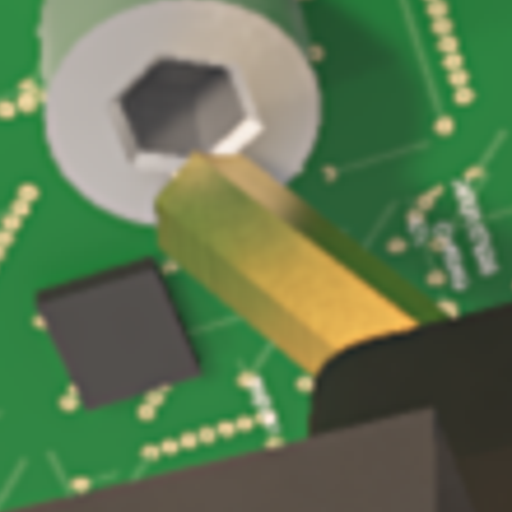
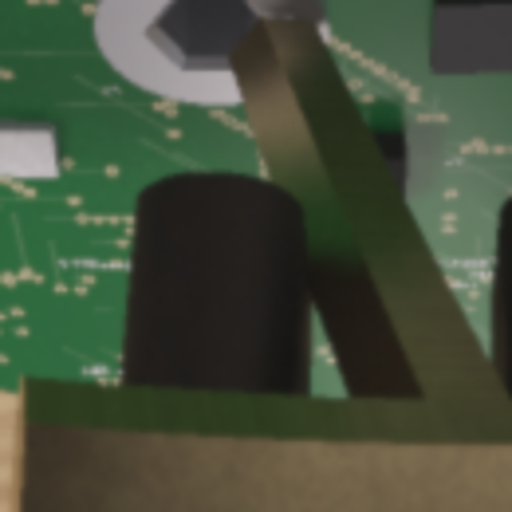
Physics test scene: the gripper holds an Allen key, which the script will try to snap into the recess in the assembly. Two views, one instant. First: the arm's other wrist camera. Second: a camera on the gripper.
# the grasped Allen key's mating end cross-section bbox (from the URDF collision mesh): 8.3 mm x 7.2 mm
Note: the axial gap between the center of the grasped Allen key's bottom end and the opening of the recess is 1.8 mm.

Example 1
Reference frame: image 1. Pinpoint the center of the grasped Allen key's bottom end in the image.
(196, 197)

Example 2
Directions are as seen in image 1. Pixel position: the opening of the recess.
(184, 116)

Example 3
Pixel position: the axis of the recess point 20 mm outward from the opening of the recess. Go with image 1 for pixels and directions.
(209, 300)

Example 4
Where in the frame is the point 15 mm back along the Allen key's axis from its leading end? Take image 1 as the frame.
(335, 308)

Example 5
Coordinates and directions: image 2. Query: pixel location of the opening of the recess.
(211, 33)

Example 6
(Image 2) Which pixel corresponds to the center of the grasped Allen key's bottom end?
(280, 60)

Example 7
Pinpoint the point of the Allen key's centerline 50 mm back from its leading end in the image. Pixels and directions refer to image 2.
(423, 389)

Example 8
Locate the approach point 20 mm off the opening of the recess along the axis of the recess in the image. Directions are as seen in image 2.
(204, 247)

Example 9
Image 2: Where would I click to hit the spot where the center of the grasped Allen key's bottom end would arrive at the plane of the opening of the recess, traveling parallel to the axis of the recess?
(280, 42)

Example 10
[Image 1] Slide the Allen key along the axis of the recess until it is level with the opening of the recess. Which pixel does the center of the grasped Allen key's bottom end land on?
(194, 182)

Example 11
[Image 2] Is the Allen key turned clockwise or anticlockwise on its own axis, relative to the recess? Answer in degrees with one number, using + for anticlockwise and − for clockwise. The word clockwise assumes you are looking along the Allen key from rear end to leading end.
-11

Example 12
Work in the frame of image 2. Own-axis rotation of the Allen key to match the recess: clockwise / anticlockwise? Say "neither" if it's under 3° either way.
Anticlockwise

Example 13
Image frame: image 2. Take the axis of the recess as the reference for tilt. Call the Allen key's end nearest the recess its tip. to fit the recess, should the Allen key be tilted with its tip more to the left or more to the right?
right

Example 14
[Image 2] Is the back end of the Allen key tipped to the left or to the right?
right

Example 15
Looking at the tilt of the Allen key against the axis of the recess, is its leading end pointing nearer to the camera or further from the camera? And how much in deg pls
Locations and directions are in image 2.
Further, 30°

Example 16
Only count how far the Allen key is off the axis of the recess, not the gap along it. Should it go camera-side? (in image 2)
Yes.

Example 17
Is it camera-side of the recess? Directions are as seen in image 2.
No.
